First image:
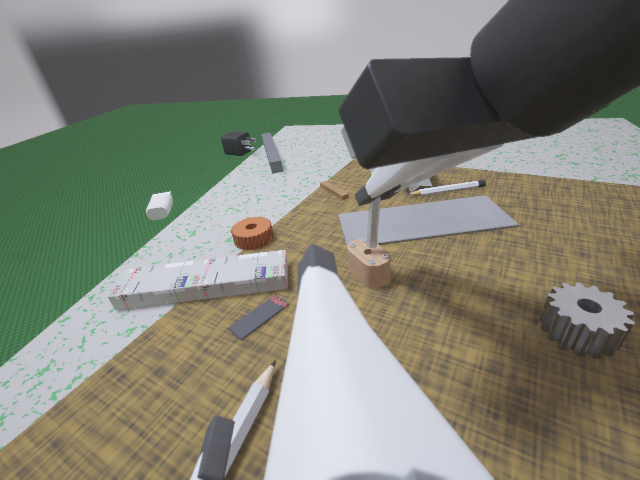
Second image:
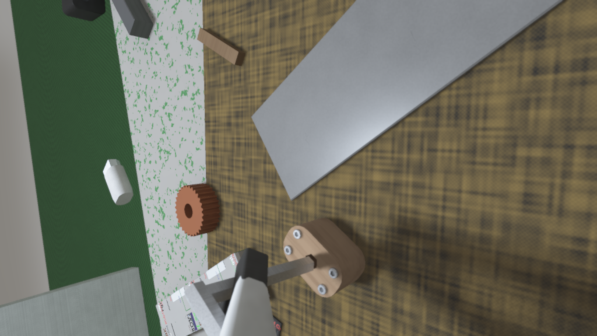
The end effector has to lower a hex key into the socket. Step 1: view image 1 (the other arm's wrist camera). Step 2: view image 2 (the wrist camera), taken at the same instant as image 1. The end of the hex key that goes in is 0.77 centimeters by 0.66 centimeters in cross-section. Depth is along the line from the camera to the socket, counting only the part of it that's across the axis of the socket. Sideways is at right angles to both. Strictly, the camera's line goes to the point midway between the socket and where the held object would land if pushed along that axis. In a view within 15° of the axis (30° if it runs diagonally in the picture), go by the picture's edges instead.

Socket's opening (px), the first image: (368, 251)
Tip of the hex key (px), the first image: (371, 246)
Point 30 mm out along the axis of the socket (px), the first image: (367, 216)
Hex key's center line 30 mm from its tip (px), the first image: (374, 208)
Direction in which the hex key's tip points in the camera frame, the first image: [0.01, 0.88, 0.48]
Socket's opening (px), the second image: (311, 261)
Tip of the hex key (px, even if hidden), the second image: (308, 264)
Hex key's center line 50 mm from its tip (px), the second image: (222, 291)
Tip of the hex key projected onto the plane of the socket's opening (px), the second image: (314, 261)
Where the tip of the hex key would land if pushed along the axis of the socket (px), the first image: (371, 251)
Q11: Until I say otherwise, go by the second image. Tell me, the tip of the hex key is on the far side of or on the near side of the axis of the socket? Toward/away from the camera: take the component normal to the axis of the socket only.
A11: Near side
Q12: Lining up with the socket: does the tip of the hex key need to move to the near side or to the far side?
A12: Far side
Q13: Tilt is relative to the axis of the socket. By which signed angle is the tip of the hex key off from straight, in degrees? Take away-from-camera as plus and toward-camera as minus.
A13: +5.2°
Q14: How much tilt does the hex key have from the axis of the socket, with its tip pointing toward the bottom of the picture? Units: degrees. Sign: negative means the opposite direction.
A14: 4.6
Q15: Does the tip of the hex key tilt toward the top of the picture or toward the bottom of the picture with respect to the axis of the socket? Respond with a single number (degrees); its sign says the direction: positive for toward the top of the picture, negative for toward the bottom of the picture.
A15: -4.6
